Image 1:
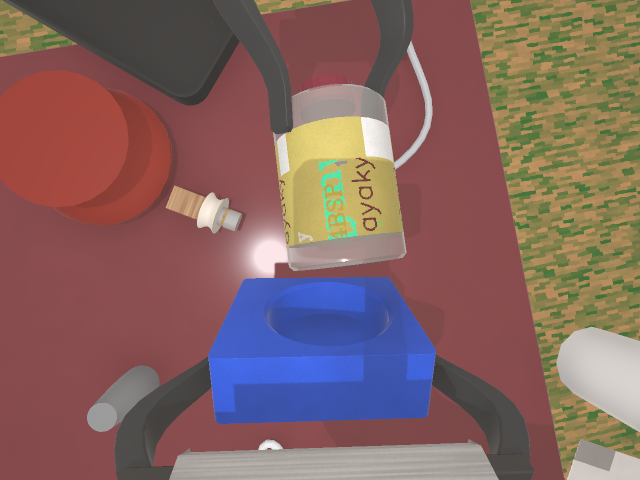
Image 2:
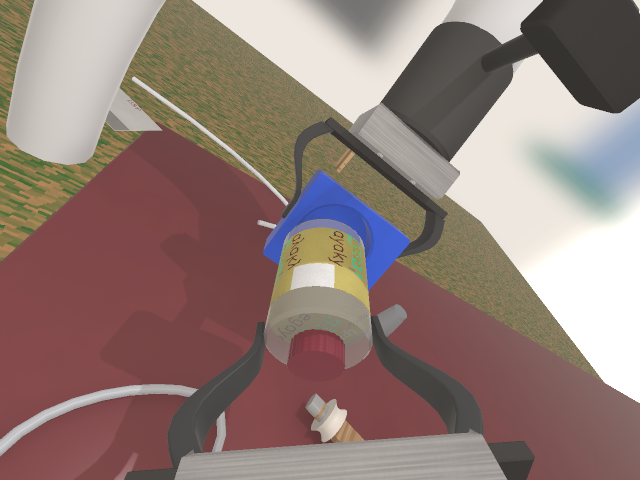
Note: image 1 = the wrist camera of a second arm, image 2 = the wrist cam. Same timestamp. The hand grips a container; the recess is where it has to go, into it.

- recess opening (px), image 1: (328, 307)
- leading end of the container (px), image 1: (347, 263)
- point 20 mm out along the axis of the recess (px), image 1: (328, 271)
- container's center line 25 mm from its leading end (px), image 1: (341, 214)
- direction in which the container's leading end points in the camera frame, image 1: [0.12, 0.99, -0.06]
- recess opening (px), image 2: (333, 244)
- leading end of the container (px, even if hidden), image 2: (323, 250)
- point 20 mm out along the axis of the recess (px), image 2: (336, 253)
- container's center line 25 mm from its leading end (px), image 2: (322, 275)
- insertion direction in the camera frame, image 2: [-0.07, -0.32, 0.94]
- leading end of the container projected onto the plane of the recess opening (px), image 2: (321, 240)
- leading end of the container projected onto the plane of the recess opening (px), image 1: (346, 304)

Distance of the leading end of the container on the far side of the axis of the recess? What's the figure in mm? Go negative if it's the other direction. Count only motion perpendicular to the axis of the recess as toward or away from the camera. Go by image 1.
4.0

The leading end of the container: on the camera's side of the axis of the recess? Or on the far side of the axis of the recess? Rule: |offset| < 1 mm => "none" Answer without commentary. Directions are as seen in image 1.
far side

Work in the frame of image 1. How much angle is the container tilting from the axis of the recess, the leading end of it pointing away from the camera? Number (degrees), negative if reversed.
-19

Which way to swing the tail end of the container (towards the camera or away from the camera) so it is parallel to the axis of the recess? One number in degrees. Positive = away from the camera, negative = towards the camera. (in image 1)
-19

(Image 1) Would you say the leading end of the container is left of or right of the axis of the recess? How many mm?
9.2 mm right

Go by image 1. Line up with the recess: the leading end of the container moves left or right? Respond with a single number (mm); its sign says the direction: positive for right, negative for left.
-9.2

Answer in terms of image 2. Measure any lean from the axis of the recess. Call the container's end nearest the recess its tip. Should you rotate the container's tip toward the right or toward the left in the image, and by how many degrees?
Toward the left, 11°
